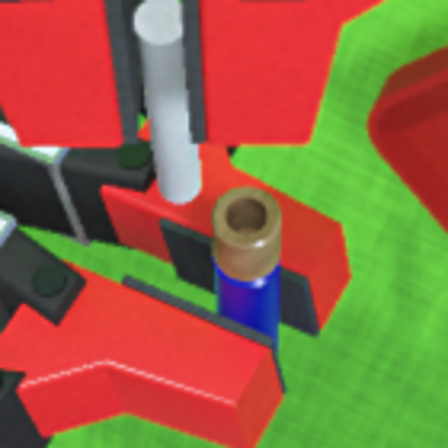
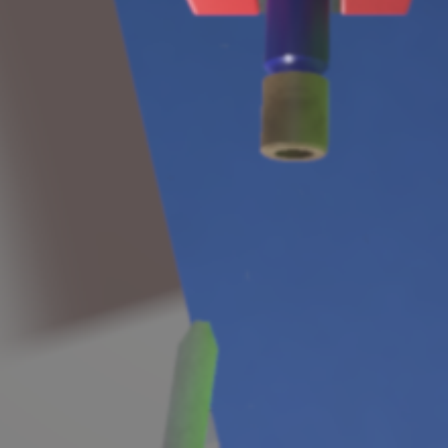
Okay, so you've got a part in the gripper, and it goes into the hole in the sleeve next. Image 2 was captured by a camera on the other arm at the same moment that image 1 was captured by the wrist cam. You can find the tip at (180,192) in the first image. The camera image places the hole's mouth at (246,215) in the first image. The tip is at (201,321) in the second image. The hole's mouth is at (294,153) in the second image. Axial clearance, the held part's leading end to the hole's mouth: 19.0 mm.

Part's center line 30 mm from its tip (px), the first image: (165,63)
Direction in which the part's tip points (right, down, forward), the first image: [-0.02, 0.42, 0.91]
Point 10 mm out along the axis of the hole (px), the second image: (292,240)
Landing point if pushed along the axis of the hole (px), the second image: (211,149)
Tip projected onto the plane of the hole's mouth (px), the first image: (187,273)
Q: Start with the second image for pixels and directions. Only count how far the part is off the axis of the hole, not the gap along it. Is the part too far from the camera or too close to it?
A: Too close to the camera, by 1 mm.
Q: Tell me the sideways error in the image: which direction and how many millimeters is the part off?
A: Left, 10 mm
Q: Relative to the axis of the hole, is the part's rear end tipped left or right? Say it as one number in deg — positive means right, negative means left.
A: -5.5
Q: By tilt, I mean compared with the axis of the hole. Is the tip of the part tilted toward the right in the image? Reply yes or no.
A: yes
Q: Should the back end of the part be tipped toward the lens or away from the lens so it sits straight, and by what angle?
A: Toward the lens, 3.9°
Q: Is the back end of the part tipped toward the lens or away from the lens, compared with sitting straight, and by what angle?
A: Away from the lens, 3.9°
